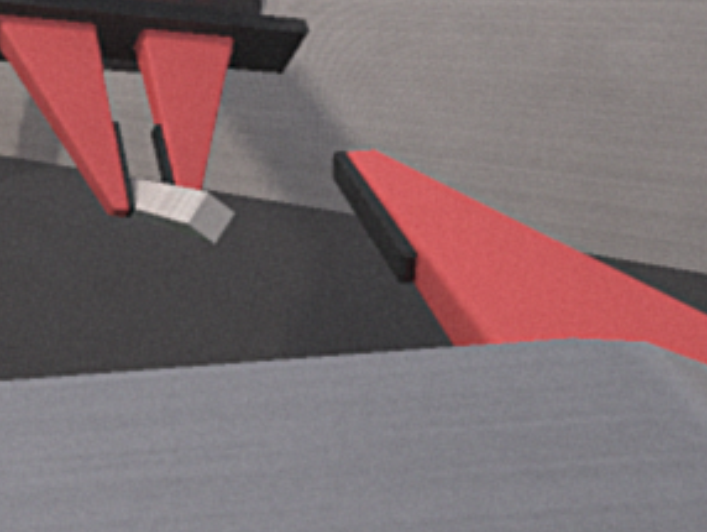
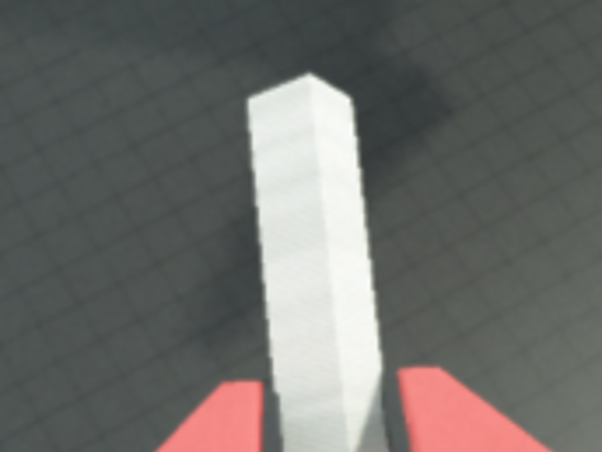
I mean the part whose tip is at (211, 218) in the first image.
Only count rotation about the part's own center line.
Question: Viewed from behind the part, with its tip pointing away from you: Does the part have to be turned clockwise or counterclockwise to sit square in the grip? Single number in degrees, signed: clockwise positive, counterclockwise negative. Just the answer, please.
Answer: 31.9

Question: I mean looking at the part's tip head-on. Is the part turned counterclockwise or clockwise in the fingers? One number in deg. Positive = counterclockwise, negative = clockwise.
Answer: -31.9

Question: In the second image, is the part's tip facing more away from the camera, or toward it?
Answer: Away

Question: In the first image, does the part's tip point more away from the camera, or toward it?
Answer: Toward

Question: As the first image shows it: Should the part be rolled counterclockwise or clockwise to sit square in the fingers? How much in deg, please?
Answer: Counterclockwise, 31.9°
